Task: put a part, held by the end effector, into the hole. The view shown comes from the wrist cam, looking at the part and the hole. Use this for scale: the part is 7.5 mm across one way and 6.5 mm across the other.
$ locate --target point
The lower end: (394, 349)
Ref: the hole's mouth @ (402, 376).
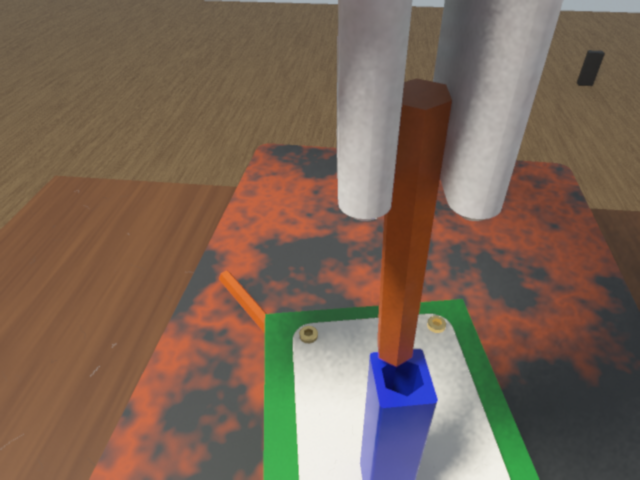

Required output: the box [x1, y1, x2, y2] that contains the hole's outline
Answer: [381, 358, 423, 395]
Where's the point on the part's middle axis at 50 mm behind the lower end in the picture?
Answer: (416, 131)
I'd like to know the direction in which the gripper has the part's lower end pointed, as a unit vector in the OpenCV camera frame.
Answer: [0.04, 0.71, 0.70]
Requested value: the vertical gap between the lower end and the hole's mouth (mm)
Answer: 3.0 mm
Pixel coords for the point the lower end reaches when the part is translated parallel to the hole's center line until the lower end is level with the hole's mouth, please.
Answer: (393, 358)
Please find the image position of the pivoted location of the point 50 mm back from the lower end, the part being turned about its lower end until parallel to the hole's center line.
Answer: (428, 116)
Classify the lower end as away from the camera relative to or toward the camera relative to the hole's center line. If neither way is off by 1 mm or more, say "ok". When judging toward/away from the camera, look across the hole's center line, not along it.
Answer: away
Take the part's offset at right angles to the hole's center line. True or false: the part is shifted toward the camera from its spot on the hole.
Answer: False
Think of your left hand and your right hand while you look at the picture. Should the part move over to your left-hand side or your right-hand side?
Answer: It should move over to the right-hand side.
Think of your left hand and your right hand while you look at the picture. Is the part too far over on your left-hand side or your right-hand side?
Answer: It's too far over on the left-hand side.
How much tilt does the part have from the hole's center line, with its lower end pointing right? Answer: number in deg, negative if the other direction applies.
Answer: +1
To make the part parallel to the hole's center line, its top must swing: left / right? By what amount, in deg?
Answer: right, 1 degree
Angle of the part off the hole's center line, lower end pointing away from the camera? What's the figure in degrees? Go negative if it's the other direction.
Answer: +5
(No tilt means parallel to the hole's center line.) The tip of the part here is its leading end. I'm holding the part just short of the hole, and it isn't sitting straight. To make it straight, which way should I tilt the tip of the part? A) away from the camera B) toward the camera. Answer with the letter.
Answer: B
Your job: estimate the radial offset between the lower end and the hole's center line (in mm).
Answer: 4.4 mm
